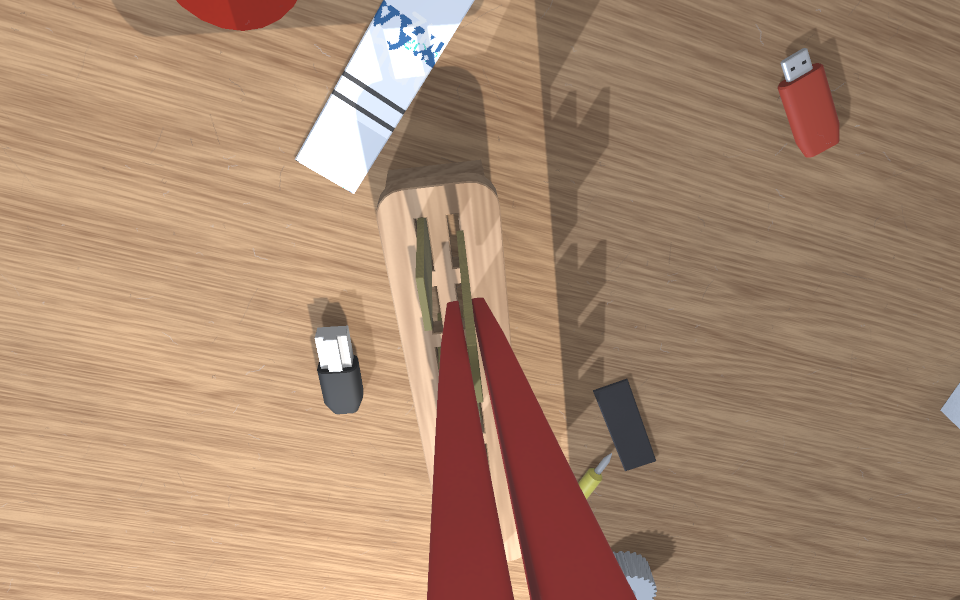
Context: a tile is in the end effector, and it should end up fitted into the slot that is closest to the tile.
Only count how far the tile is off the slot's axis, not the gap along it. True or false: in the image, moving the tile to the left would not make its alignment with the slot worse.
True

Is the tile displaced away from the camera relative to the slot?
Yes

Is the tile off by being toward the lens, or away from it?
Away from the lens, 1.8 mm.
